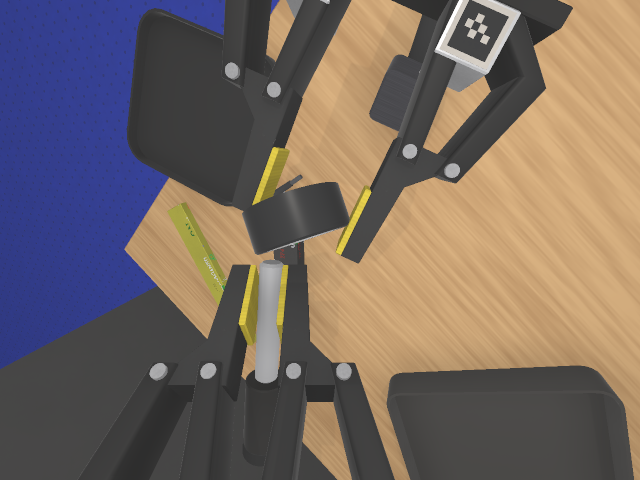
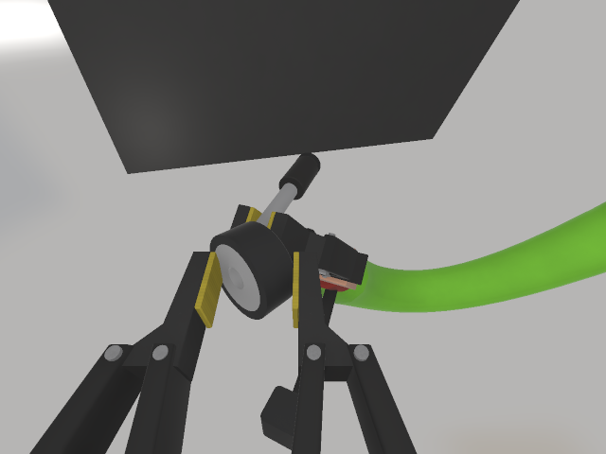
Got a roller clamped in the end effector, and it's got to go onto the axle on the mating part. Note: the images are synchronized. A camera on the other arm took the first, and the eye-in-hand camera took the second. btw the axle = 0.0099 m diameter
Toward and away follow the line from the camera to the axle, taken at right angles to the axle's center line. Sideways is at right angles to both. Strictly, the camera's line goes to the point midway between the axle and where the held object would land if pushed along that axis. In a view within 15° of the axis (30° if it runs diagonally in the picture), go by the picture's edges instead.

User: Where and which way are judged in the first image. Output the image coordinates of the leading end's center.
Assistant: [304, 239]
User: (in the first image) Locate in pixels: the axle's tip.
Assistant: [272, 262]
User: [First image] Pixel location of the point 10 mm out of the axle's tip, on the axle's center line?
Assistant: [273, 238]
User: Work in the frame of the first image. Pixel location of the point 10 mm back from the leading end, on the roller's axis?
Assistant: [296, 216]
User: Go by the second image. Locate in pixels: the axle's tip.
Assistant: [252, 241]
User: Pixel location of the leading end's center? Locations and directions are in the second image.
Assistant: [266, 260]
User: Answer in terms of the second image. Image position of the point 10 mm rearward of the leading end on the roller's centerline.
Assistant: [248, 270]
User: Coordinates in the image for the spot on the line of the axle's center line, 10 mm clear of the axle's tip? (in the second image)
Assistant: [242, 255]
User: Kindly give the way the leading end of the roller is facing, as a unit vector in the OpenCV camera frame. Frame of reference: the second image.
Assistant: [0.68, -0.36, 0.64]
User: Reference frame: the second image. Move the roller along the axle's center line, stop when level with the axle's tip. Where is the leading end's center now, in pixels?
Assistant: [275, 246]
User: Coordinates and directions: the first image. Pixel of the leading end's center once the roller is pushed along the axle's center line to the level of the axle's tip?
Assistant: [302, 264]
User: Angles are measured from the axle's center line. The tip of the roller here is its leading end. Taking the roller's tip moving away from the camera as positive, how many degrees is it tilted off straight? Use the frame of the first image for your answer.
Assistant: -12.5°
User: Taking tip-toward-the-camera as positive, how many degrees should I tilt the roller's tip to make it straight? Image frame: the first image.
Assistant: -12.5 degrees
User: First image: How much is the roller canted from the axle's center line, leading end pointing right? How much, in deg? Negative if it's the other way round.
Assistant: 21.6
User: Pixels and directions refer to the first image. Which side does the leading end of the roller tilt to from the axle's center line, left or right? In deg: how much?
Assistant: 21.6° right
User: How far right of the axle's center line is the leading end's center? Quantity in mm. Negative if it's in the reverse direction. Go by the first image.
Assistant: 12.4
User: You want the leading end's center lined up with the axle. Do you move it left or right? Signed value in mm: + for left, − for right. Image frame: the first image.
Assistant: 12.4
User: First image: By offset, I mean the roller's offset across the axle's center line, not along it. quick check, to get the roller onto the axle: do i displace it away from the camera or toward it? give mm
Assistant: away from the camera, 1.4 mm
